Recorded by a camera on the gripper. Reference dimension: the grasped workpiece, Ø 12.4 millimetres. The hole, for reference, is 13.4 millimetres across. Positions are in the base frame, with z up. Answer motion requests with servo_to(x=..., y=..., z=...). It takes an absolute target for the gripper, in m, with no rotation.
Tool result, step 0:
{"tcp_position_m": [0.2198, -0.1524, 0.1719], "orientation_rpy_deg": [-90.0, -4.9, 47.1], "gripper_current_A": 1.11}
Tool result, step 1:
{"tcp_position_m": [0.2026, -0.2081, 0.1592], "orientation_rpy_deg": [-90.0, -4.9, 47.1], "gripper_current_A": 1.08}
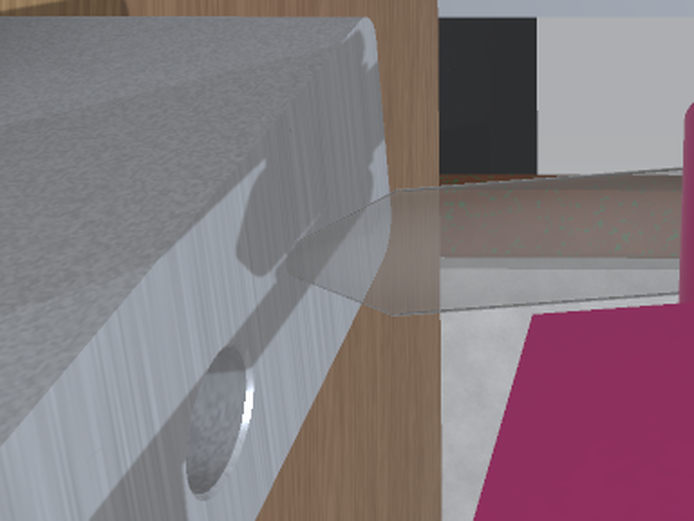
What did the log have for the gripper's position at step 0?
[0.2198, -0.1524, 0.1719]
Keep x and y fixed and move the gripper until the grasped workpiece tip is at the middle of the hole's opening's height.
servo_to(x=0.2026, y=-0.2081, z=0.1521)
